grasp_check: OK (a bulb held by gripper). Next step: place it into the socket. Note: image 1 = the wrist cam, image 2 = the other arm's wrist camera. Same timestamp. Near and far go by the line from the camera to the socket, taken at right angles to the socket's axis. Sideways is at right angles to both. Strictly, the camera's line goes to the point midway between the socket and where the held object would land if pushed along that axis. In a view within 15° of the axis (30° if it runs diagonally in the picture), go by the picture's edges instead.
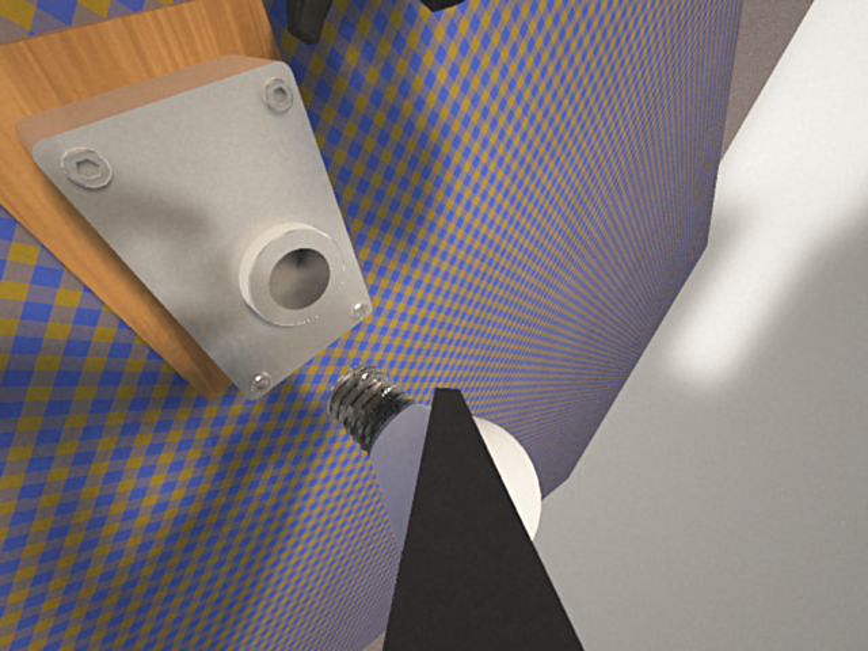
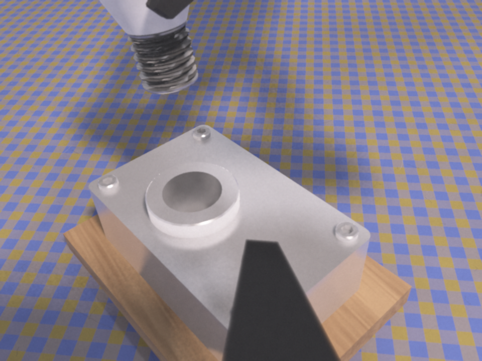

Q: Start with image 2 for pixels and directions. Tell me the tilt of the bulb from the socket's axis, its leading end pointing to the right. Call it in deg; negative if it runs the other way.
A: 5
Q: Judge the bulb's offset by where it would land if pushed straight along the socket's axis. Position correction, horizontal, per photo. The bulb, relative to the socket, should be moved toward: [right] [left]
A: Right
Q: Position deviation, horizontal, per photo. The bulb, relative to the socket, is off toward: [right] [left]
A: Left
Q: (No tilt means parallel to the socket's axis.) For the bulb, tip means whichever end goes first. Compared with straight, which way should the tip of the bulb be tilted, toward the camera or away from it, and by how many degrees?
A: Away from the camera, 7°
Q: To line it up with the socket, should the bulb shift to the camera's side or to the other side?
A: the camera's side
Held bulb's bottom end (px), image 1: (351, 388)
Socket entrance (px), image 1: (301, 279)
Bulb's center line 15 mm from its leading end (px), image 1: (391, 427)
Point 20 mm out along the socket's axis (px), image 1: (344, 311)
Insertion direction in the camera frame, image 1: [-0.71, -0.45, 0.54]
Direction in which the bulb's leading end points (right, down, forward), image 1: [-0.73, -0.54, 0.42]
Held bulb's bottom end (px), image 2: (171, 82)
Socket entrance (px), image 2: (192, 190)
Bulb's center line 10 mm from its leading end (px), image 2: (162, 48)
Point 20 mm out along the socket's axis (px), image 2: (183, 136)
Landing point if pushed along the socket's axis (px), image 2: (182, 152)
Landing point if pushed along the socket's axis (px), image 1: (297, 340)
